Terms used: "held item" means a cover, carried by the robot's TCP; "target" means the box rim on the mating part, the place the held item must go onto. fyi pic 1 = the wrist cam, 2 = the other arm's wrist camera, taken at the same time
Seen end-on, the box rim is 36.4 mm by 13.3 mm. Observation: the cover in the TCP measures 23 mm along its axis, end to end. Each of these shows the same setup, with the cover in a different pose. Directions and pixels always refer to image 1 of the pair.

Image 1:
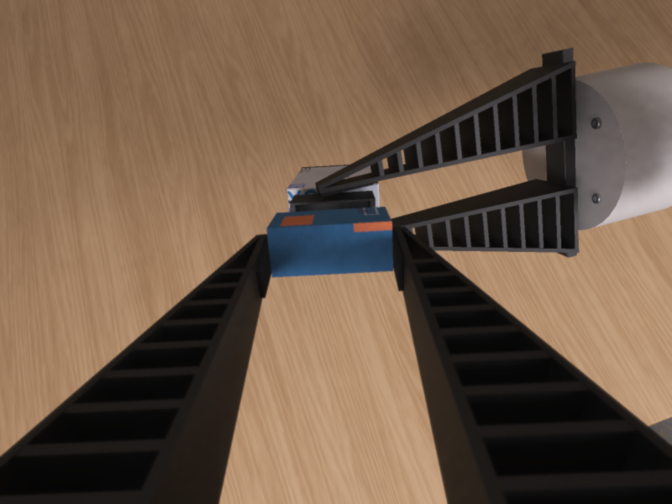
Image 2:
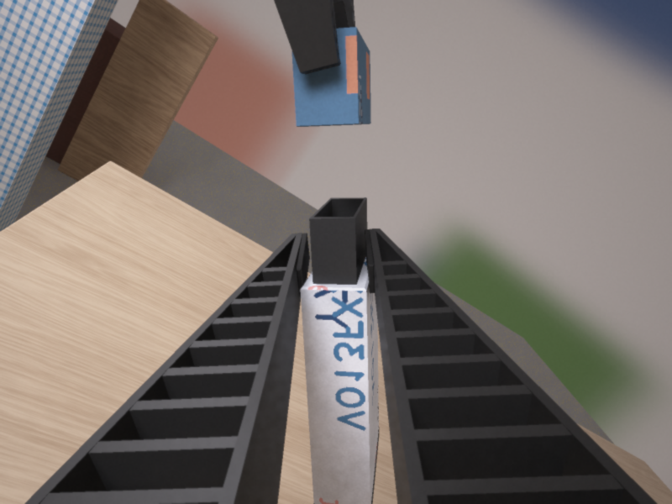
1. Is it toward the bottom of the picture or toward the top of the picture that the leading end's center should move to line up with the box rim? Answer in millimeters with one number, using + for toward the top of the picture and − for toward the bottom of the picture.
0.0
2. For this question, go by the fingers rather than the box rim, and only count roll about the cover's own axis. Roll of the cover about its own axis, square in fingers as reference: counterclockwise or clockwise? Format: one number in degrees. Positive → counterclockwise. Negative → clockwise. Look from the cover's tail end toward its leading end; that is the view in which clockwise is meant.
0
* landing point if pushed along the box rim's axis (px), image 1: (333, 216)

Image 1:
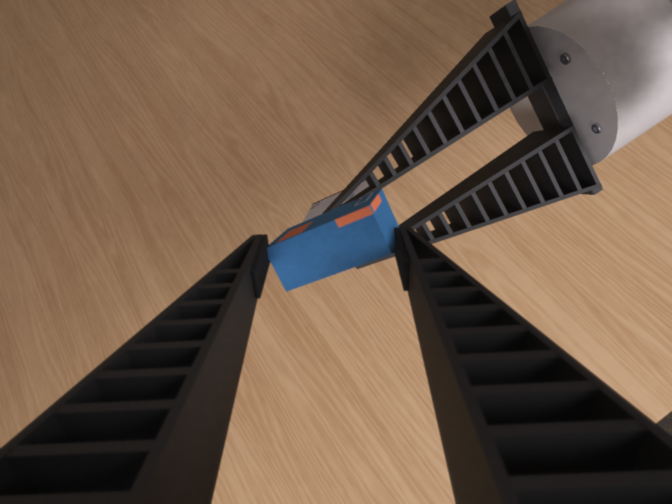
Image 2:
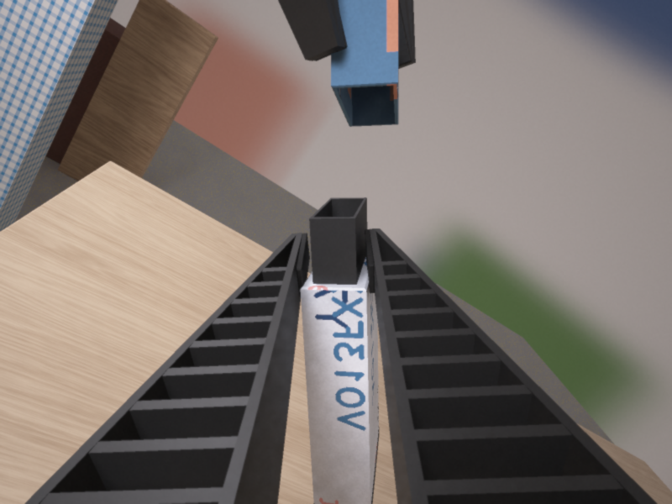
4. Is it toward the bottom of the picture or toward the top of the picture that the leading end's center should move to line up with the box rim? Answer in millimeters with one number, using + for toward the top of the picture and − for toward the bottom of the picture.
-10.5
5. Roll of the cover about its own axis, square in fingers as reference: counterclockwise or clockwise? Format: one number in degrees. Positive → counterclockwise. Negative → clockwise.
23
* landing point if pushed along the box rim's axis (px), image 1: (344, 215)
